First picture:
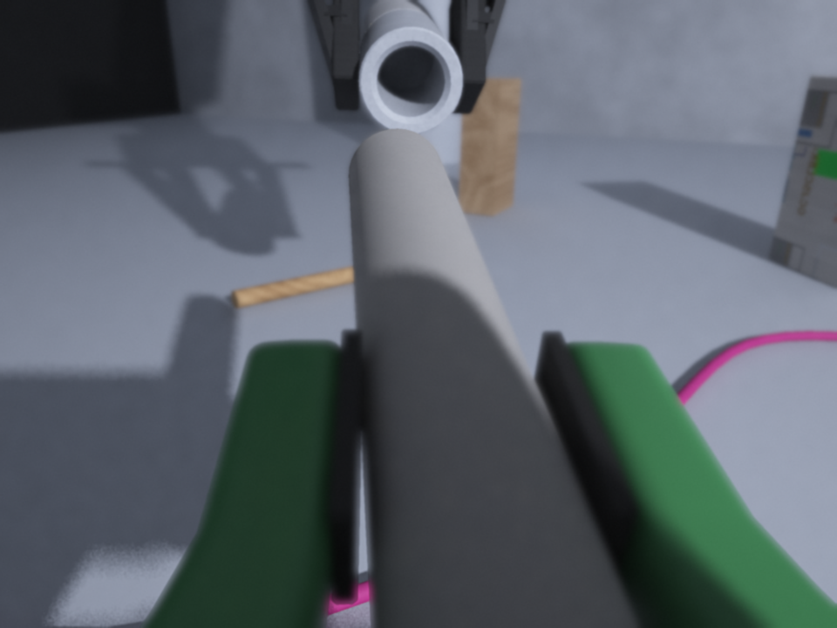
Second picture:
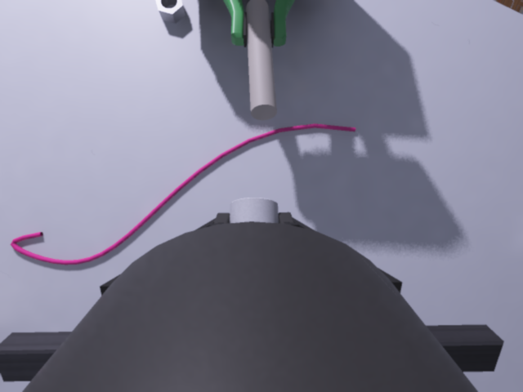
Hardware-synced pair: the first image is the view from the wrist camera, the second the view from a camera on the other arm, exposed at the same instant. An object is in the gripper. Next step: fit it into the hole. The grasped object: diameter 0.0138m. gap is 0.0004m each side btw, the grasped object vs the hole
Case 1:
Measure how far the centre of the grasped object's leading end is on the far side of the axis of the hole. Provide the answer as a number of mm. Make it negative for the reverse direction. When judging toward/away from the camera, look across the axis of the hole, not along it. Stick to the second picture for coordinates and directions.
1.9
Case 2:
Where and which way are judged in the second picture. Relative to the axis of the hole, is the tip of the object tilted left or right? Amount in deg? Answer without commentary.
2.2° right
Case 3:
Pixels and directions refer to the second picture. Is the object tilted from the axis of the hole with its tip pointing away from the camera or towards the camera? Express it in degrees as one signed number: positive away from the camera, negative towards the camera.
-0.2
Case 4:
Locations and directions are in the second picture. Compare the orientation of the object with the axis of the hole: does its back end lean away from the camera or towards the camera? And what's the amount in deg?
0.2° away
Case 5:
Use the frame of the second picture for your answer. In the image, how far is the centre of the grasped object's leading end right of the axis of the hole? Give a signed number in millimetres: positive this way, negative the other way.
5.3
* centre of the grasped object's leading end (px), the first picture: [395, 176]
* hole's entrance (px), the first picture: [411, 83]
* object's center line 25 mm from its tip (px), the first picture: [414, 256]
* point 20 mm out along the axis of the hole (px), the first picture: [418, 108]
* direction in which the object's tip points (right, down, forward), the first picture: [-0.11, -0.54, 0.83]
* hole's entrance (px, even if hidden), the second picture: [254, 204]
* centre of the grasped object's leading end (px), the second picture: [263, 112]
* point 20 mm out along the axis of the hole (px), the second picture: [253, 164]
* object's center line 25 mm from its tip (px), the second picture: [261, 74]
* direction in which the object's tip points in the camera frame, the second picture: [0.05, 0.95, -0.31]
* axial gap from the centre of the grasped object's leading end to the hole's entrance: 50.4 mm
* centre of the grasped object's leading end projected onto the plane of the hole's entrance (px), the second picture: [265, 205]
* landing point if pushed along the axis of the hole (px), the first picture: [385, 91]
